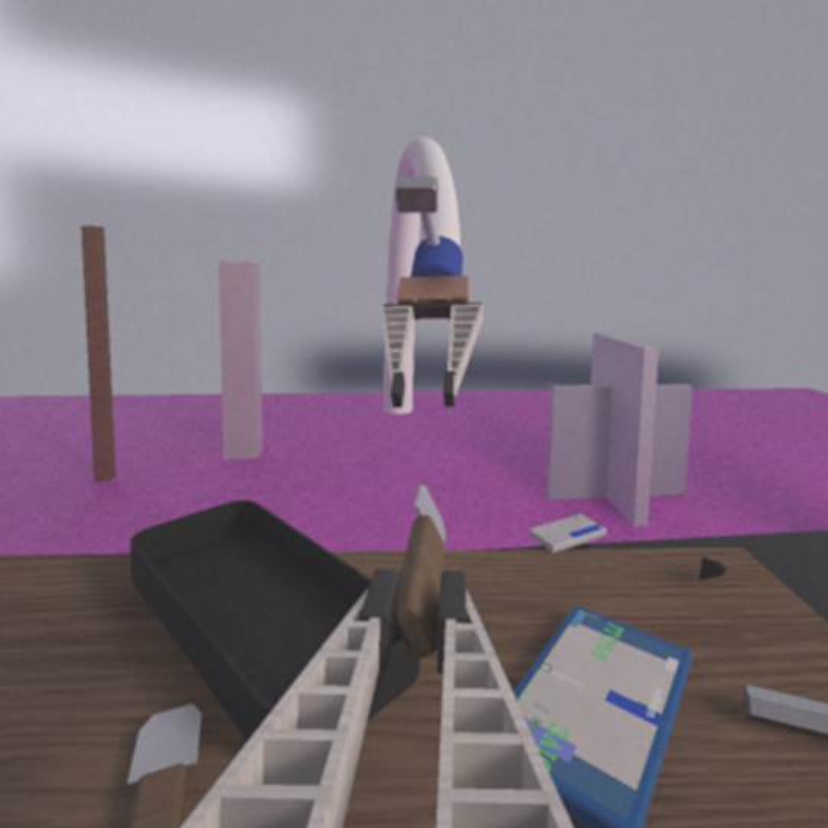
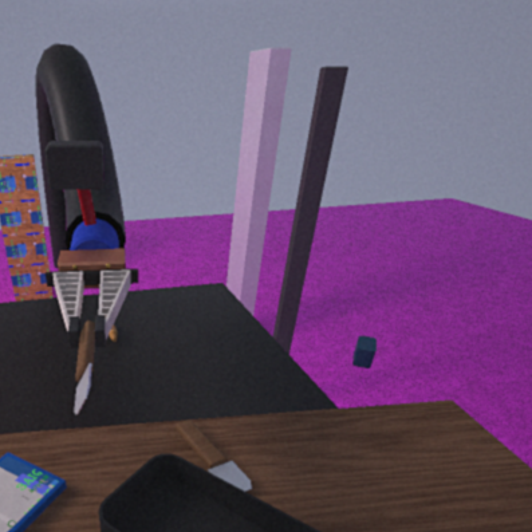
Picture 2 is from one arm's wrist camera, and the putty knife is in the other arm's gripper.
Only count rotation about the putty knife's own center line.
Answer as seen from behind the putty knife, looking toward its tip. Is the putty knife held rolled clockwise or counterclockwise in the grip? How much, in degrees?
27.4° counterclockwise

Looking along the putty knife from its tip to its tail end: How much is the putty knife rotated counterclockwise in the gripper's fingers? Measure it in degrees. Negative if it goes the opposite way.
-27.4

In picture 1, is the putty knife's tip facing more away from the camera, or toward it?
Away
